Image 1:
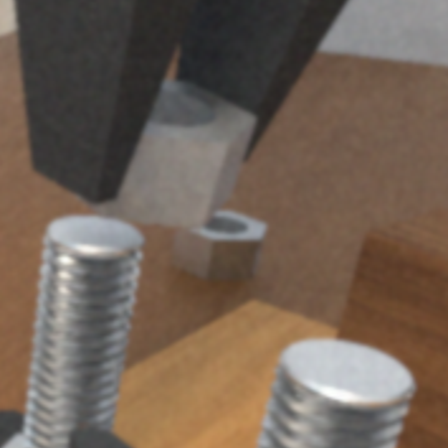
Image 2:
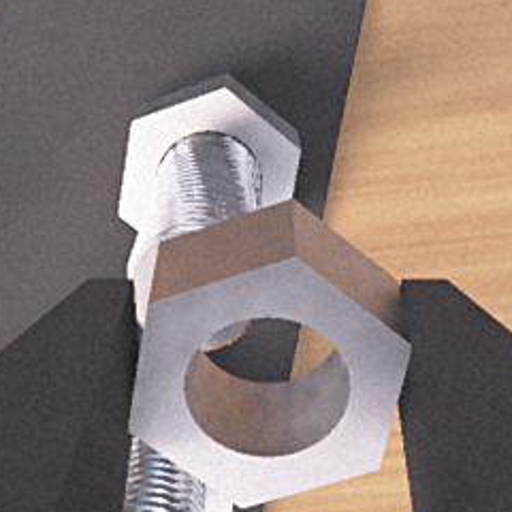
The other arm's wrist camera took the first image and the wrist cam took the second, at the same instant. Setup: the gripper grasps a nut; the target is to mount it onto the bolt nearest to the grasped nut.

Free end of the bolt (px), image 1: (94, 231)
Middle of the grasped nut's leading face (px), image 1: (139, 188)
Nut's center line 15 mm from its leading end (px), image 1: (158, 116)
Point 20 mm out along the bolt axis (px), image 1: (108, 131)
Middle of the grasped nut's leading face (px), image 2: (267, 320)
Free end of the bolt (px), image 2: (194, 290)
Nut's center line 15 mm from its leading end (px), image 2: (267, 380)
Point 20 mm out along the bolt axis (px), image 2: (186, 347)
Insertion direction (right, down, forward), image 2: [0.01, -0.31, 0.95]
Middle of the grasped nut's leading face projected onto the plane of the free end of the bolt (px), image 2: (266, 300)
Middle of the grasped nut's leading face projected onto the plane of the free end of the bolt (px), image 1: (133, 224)
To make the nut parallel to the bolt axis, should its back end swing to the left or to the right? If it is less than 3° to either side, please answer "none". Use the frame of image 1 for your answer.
Left
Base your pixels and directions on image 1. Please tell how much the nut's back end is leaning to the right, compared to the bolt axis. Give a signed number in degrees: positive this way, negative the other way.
6
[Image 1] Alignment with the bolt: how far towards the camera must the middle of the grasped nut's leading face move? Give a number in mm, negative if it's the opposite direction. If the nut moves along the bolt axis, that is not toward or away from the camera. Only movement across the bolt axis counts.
7.1
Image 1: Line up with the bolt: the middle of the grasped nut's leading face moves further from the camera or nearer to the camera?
Nearer
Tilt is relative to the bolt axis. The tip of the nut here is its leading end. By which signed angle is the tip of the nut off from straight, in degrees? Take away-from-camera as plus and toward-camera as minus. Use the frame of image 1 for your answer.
+5°
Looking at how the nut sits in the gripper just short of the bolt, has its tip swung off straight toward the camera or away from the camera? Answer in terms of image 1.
Its tip has swung 5° away from the camera.
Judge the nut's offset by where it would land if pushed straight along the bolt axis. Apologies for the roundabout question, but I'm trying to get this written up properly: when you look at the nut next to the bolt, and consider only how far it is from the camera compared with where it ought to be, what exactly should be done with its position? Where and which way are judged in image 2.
Move it closer to the camera
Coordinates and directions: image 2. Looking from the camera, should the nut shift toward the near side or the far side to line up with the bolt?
Near side
